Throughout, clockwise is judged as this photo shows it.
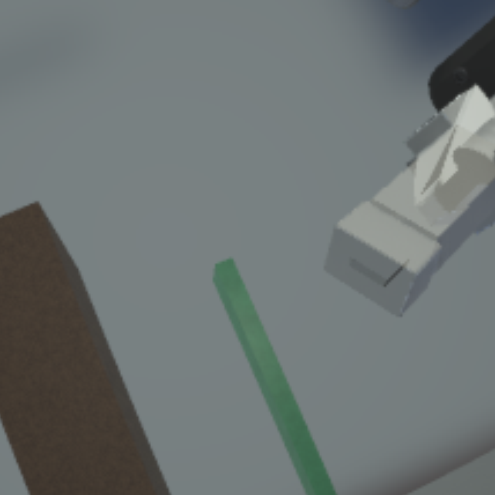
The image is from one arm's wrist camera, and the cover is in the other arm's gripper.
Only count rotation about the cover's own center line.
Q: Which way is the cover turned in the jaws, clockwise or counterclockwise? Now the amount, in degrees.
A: 29.3° counterclockwise

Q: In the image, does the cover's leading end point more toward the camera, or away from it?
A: toward

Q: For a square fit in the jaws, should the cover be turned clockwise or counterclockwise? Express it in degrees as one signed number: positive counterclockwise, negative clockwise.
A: -29.3
